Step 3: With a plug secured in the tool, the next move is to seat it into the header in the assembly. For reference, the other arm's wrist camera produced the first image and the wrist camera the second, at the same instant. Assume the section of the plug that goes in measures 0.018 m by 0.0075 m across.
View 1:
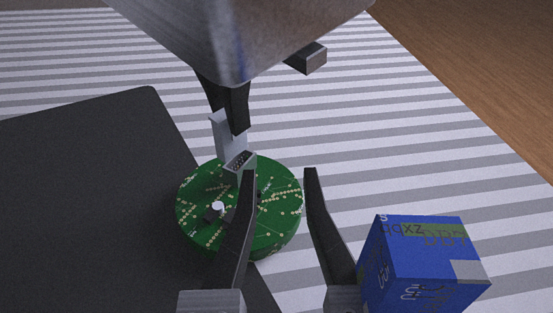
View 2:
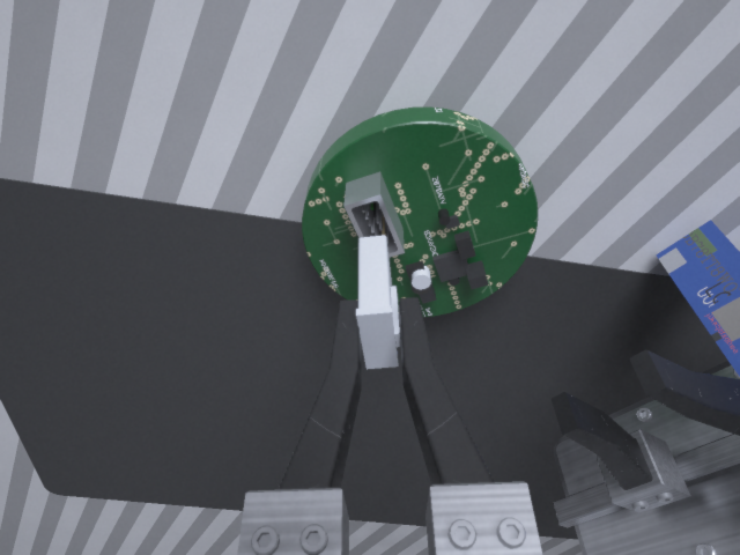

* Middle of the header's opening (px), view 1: (239, 159)
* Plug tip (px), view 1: (232, 152)
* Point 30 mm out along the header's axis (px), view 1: (236, 119)
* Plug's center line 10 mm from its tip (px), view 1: (231, 139)
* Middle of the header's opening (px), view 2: (375, 230)
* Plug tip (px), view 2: (375, 261)
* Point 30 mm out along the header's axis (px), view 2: (374, 301)
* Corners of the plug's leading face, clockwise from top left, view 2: (358, 237), (386, 234), (391, 283), (366, 286)
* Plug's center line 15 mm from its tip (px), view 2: (377, 298)
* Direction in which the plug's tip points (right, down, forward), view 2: [-0.02, -0.67, 0.74]
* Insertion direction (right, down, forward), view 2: [0.01, -0.65, 0.76]
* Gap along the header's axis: 8.7 mm
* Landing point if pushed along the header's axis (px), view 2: (375, 242)
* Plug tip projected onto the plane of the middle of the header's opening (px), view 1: (233, 163)
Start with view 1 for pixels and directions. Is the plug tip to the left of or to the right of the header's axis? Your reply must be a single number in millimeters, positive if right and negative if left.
-3.7
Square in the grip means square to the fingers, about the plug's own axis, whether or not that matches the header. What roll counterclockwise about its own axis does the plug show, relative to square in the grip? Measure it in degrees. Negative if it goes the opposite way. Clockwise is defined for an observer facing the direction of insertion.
4.2
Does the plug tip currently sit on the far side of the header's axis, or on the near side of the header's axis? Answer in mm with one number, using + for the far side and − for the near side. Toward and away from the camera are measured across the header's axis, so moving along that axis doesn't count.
-2.5
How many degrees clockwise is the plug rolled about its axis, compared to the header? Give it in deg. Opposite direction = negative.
14.2
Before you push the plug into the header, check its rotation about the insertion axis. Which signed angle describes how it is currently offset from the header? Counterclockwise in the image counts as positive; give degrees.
-14.2°
